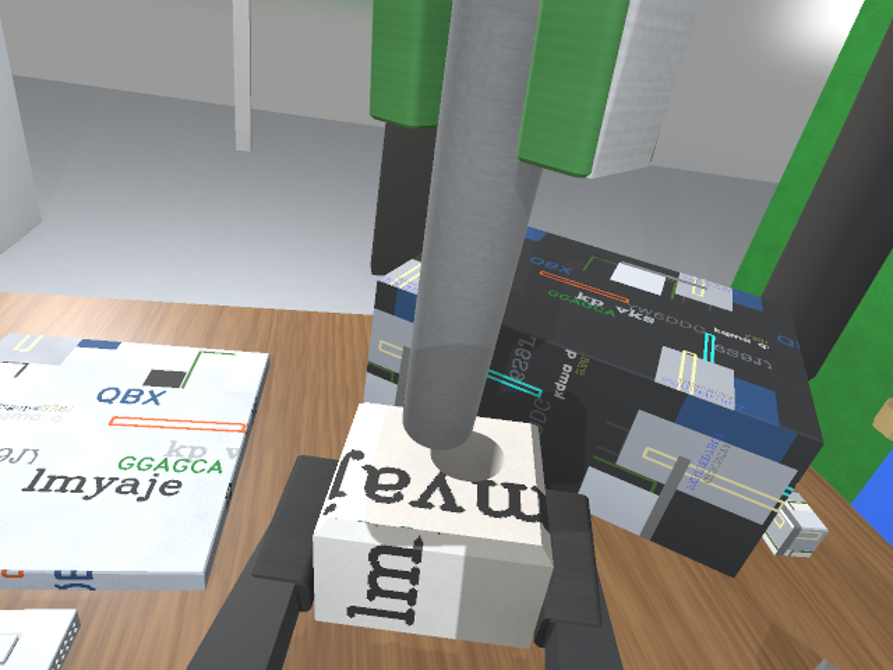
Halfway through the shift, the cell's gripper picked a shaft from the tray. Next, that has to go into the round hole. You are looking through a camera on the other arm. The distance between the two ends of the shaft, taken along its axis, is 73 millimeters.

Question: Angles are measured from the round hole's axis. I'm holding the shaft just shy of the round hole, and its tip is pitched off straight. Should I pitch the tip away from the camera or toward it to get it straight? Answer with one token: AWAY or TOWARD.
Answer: TOWARD
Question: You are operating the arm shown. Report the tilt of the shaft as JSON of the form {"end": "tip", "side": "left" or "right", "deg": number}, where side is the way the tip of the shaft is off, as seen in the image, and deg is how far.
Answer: {"end": "tip", "side": "left", "deg": 3.2}
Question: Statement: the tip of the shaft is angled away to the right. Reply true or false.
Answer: false
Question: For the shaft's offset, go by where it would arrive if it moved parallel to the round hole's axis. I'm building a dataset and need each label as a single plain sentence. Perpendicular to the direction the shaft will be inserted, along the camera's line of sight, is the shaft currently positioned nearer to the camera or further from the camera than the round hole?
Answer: It is positioned further from the camera.
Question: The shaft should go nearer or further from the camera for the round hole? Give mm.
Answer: Nearer, 1.5 mm.
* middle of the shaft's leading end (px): (438, 419)
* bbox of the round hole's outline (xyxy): [430, 430, 504, 481]
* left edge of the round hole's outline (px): (430, 449)
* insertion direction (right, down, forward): [-0.10, 0.86, 0.49]
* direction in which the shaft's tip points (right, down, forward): [-0.13, 0.72, 0.68]
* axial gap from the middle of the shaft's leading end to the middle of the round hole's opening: 6.4 mm
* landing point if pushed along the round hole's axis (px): (435, 444)
